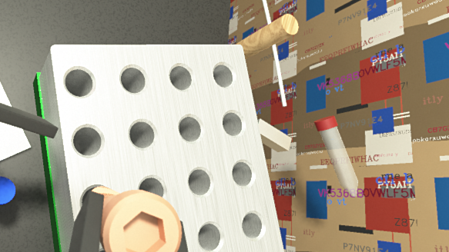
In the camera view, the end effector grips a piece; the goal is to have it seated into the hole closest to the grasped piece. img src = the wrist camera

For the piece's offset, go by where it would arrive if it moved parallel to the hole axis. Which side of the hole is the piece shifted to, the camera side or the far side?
The far side, 2.0 mm.

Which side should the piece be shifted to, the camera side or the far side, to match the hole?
The camera side, 2.0 mm.

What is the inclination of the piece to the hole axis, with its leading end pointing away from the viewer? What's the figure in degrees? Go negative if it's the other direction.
8

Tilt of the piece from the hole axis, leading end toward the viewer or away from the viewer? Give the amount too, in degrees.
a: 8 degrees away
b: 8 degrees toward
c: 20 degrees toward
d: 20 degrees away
a
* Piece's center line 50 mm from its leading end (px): (115,212)
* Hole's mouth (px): (97,202)
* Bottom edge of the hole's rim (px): (95,217)
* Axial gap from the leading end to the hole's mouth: 2.9 mm

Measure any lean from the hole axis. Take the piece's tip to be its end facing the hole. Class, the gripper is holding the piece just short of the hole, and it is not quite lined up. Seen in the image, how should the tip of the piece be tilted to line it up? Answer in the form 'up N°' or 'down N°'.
down 6°

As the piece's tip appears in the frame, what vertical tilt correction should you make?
Tip tilted down
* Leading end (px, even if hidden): (101,200)
